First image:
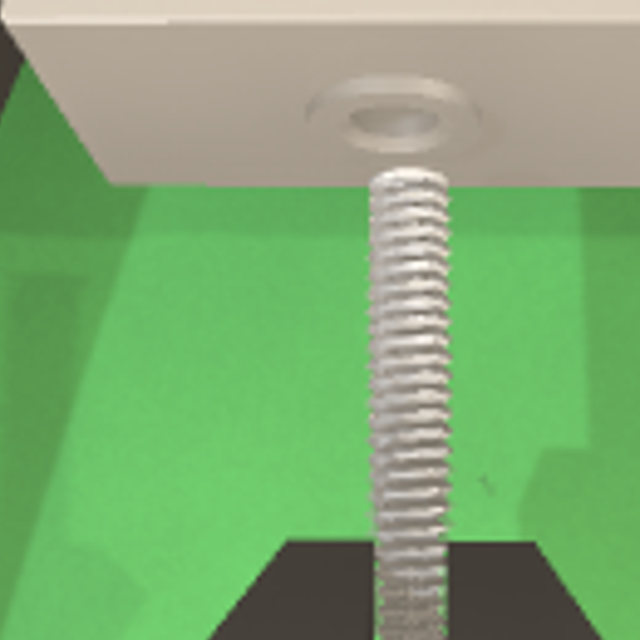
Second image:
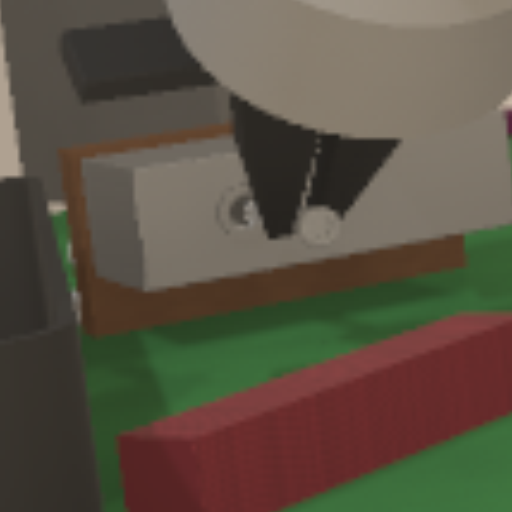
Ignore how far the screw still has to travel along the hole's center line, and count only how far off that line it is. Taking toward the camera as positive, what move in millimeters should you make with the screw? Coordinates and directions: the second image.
0.8 mm
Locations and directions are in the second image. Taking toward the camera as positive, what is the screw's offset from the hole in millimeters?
-0.8 mm
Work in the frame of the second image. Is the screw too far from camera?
Yes
